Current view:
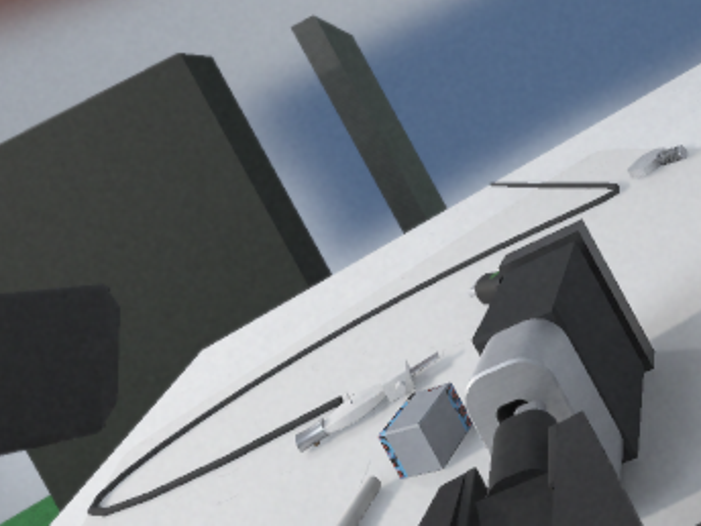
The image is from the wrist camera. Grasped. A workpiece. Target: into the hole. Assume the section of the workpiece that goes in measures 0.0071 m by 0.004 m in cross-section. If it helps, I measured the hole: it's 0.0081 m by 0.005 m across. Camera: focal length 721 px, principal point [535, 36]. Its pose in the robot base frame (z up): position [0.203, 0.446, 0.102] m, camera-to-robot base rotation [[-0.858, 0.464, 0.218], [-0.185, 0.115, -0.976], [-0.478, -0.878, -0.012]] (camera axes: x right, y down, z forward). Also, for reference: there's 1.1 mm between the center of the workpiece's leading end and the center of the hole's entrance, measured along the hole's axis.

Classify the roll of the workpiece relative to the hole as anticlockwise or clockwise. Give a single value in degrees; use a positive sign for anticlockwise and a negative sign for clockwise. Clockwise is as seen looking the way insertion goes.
-6
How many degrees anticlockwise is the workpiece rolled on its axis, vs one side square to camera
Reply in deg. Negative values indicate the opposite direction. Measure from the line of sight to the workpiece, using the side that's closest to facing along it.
25
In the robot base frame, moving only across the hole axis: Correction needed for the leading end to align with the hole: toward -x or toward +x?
+x
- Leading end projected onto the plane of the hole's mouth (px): [531, 408]
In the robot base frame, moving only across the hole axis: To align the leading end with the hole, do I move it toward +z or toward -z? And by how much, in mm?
+z, 0.3 mm
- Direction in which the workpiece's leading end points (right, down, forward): [0.01, -0.02, 1.00]
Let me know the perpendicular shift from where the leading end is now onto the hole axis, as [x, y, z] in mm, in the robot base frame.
[4.0, 0.0, 0.3]
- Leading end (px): [530, 411]
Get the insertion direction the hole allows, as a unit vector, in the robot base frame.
[0.00, -1.00, 0.00]
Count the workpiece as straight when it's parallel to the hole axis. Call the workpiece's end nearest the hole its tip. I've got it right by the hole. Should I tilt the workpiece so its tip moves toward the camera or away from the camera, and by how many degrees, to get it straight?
Tip toward the camera, 8°
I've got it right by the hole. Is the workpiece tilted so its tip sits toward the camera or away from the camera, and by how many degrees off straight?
Tip away from the camera, 8°
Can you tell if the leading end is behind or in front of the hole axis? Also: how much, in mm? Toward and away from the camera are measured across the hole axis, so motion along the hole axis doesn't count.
In front, 2.7 mm
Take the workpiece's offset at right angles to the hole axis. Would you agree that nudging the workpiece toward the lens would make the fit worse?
Yes
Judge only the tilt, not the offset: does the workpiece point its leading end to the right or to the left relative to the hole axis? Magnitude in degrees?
Left, 8 degrees
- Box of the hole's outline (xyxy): [497, 400, 532, 427]
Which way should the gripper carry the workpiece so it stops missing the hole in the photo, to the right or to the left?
It should carry it to the left.
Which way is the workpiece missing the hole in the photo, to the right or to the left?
It's missing it to the right.
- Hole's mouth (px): [515, 413]
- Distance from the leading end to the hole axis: 4.0 mm
